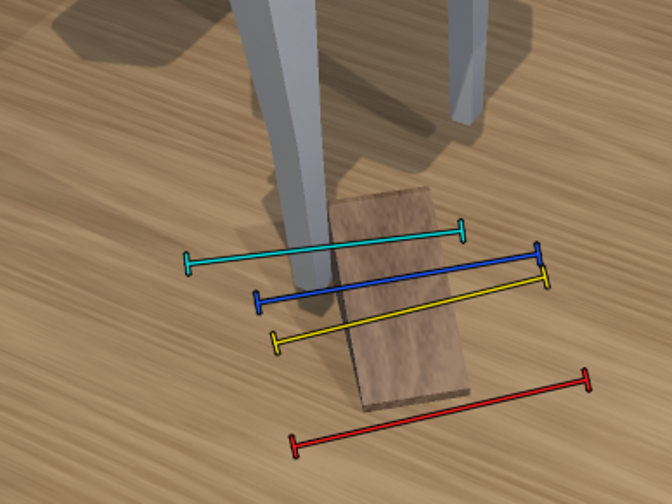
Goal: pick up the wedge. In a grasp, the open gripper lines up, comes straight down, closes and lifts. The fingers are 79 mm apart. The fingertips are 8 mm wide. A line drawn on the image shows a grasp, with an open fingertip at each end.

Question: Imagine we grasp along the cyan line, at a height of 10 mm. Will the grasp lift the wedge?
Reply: No
